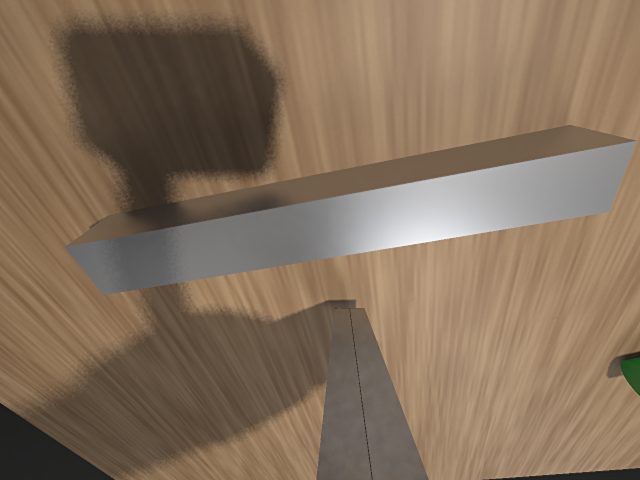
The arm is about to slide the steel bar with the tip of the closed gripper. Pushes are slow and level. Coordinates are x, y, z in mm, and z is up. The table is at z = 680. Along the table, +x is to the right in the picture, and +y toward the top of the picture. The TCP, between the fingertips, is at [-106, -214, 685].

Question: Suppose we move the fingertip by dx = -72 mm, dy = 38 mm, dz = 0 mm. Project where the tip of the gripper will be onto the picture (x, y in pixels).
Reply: [132, 234]

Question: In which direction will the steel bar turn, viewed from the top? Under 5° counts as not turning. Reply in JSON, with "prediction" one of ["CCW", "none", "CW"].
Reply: {"prediction": "CW"}

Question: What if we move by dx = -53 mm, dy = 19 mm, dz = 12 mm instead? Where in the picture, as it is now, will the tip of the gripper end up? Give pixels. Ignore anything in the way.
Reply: [193, 303]

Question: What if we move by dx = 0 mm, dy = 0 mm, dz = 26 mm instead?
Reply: [356, 376]
